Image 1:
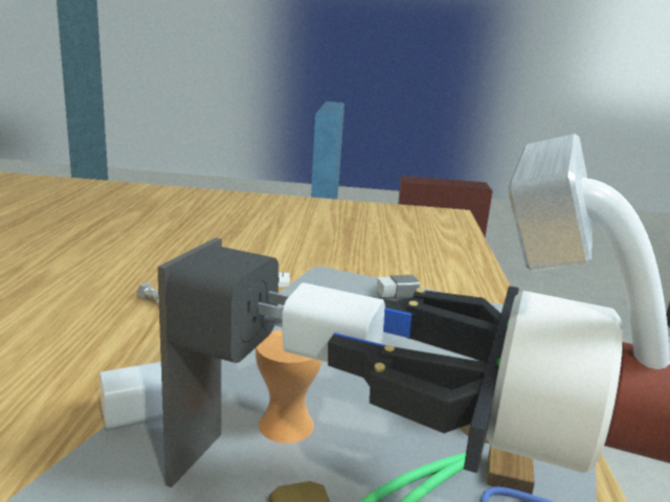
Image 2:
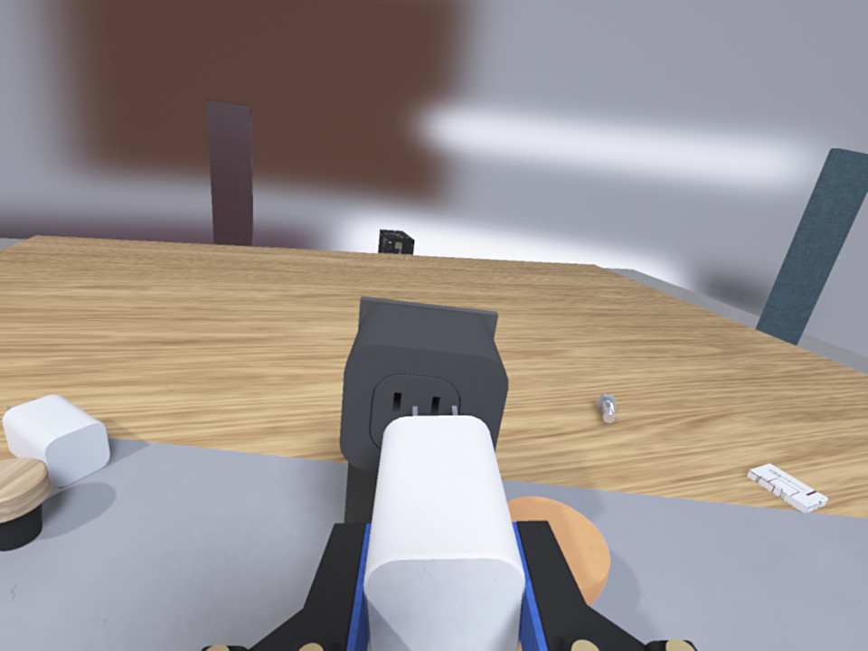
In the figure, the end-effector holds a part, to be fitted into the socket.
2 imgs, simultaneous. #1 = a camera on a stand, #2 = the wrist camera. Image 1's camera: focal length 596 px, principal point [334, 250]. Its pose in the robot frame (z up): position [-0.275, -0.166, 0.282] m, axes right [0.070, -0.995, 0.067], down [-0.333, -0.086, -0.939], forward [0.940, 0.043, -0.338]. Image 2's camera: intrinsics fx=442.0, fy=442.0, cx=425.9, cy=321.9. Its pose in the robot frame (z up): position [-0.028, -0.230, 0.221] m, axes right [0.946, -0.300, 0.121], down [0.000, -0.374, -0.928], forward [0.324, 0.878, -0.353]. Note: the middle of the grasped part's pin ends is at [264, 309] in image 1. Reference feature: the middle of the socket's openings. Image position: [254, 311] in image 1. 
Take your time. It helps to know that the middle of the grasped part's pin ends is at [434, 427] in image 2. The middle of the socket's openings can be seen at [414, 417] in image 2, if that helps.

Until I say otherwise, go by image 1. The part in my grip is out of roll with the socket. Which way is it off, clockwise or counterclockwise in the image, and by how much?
Counterclockwise, by 8°.

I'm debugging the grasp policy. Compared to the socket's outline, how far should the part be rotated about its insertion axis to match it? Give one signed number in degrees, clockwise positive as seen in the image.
8°

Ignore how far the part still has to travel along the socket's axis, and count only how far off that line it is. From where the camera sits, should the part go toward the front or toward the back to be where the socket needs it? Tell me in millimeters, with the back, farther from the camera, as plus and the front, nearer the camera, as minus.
-6.9 mm

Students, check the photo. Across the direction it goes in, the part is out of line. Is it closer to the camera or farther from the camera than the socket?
Farther

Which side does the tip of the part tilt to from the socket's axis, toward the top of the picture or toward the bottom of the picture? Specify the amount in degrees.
0°

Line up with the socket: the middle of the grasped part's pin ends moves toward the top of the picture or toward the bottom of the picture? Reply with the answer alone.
down

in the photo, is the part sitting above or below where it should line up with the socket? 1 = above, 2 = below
1

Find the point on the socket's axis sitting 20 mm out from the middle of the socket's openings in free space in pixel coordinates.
[287, 319]

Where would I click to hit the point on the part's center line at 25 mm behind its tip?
[305, 319]

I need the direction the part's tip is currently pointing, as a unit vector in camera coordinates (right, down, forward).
[-0.93, -0.18, 0.32]

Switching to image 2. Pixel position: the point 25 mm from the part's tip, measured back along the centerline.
[437, 478]

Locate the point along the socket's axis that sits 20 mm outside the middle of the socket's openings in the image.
[412, 455]

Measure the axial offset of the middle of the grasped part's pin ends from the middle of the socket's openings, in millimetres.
2.3

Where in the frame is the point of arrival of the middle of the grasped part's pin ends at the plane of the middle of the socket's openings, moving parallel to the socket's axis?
[434, 423]

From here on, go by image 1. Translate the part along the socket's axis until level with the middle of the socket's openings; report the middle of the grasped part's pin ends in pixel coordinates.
[260, 309]
